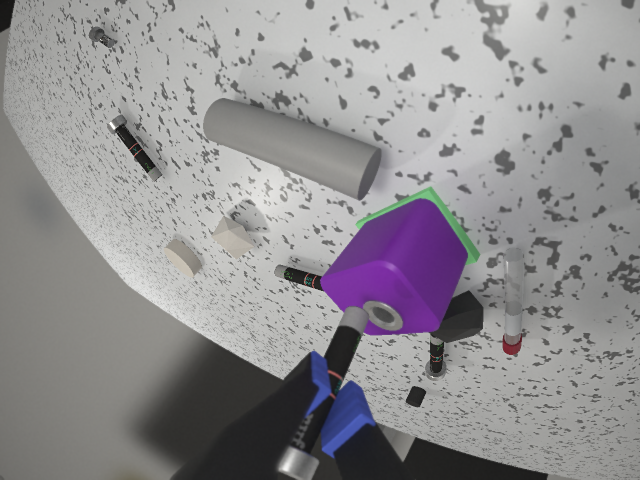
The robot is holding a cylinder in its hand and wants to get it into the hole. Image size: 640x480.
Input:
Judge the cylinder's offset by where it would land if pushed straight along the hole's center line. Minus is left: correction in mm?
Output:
11 mm
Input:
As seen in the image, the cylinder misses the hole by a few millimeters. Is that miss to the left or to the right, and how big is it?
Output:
To the left, 11 mm
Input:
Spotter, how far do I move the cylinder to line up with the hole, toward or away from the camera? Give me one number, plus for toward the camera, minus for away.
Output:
-9 mm
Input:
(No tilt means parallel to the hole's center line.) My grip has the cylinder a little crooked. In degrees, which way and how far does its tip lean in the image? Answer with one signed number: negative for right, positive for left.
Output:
9°
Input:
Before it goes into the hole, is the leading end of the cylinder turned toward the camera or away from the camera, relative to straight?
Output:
away
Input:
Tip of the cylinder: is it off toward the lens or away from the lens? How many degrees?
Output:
Away from the lens, 5°
